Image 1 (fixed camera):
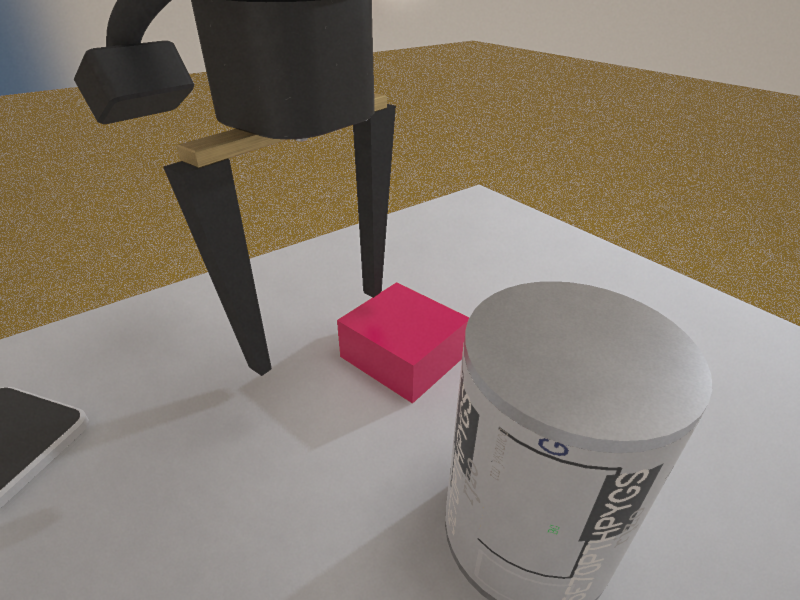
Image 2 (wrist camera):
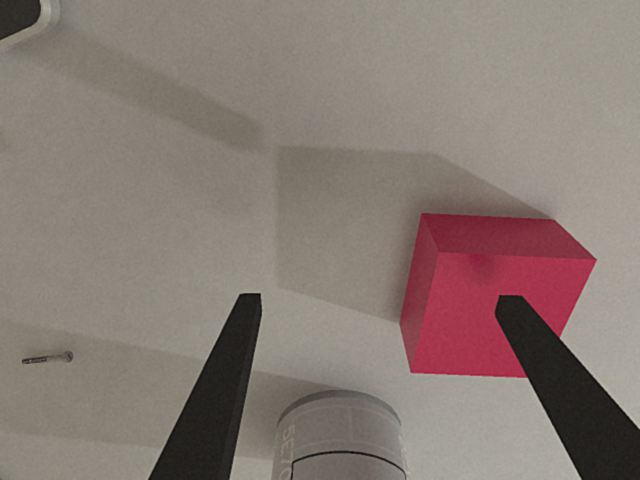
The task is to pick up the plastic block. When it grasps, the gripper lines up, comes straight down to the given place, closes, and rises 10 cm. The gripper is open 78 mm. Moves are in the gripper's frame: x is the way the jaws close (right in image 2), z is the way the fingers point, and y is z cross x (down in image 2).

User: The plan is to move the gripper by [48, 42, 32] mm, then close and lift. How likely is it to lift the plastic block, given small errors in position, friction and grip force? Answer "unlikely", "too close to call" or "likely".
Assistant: likely

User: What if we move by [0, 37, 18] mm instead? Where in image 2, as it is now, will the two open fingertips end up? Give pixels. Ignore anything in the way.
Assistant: [273, 342] and [461, 344]

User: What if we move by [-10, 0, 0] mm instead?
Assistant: [231, 301] and [466, 303]
